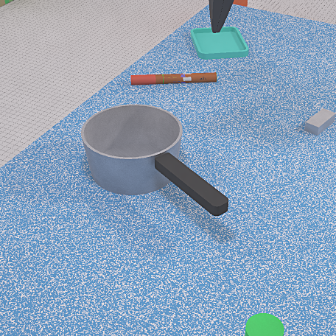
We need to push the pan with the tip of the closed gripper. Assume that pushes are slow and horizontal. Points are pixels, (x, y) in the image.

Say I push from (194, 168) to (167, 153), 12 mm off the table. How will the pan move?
It slides, and turns counterclockwise by about 20° (seen from above).
